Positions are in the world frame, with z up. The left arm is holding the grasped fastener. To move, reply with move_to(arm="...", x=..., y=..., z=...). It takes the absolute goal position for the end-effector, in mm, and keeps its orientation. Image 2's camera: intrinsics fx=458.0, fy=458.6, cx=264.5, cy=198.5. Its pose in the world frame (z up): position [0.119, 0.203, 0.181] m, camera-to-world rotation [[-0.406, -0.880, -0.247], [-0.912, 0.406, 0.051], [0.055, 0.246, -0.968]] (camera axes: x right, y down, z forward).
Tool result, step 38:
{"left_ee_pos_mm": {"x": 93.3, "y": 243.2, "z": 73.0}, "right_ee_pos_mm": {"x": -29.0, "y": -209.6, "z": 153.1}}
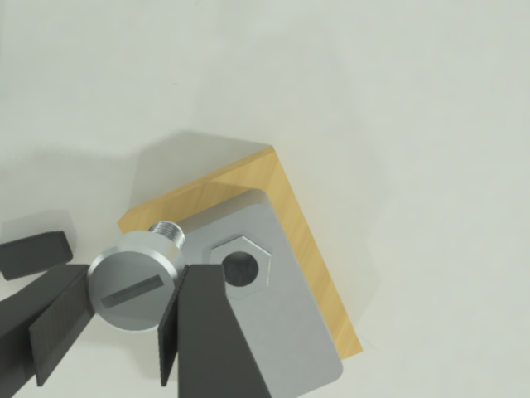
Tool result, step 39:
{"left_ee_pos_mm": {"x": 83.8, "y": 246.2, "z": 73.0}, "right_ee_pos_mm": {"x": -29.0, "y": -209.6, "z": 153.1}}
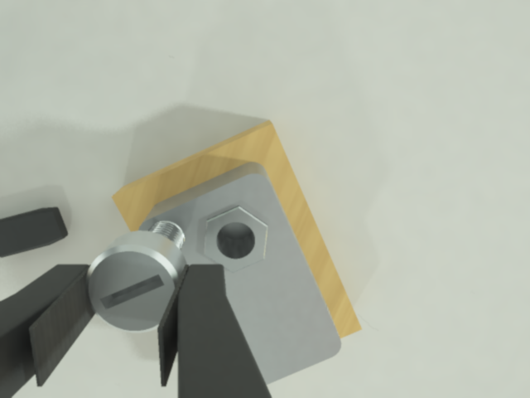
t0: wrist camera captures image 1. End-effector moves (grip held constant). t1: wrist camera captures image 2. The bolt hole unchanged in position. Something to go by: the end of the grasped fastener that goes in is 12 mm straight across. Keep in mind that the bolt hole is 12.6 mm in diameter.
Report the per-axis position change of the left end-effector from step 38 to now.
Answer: {"x": -9.5, "y": 3.0, "z": 0.0}
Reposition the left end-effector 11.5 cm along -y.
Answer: move_to(arm="left", x=83.8, y=131.2, z=73.0)
